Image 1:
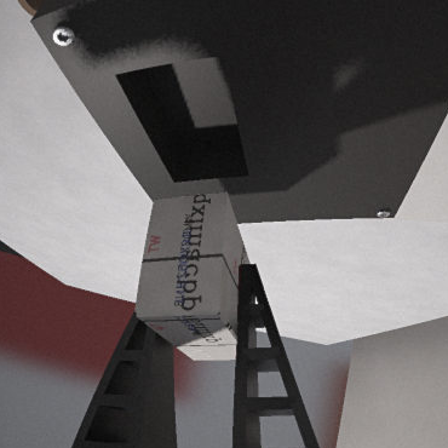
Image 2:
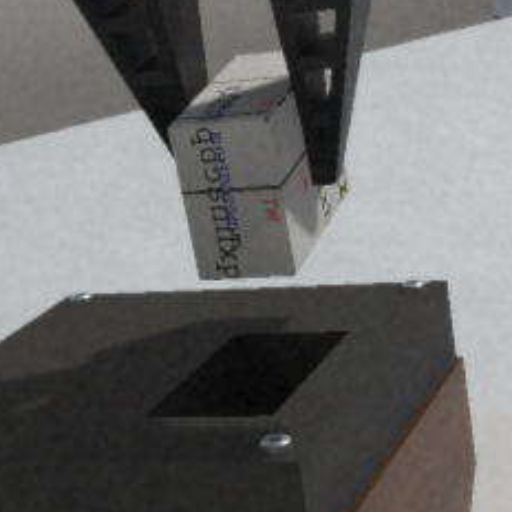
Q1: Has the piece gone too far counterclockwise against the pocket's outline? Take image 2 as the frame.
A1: Yes
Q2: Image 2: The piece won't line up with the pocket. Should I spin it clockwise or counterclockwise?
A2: Spin it 2° clockwise.
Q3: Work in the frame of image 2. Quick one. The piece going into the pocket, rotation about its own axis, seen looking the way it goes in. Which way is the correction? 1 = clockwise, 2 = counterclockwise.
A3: 1
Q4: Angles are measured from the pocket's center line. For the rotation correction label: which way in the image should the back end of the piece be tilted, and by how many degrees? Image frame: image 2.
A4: Right, 3°
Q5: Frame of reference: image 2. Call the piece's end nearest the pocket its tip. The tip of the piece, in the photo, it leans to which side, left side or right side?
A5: right
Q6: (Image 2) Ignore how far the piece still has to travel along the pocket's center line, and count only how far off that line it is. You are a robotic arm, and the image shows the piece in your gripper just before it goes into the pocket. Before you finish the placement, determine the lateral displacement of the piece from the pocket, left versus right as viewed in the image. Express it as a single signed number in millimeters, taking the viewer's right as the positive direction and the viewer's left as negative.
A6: +8.1 mm
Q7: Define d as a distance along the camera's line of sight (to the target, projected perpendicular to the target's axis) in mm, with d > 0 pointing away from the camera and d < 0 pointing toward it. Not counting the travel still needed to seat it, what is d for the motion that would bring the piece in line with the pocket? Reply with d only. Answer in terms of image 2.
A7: -22.1
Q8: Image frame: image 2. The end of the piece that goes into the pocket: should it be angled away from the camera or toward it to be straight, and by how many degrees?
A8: Toward the camera, 8°
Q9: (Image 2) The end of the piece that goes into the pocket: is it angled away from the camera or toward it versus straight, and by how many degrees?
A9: Away from the camera, 8°
